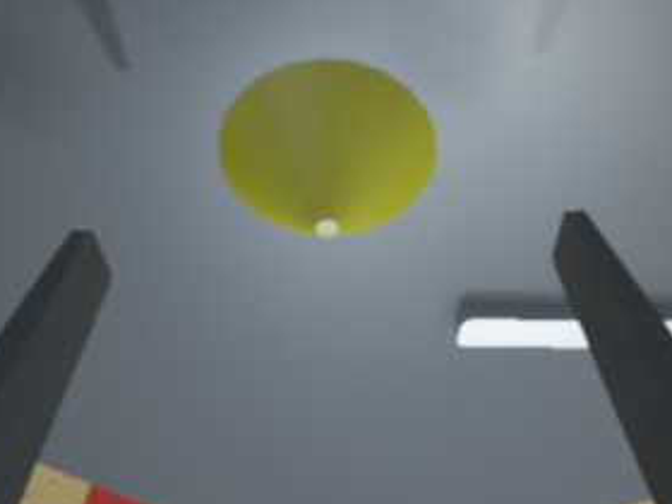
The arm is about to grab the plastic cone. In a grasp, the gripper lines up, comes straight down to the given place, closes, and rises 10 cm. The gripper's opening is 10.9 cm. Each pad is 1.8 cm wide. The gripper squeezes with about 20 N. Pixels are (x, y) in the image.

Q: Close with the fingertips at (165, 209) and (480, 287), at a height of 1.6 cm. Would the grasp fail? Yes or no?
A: Yes
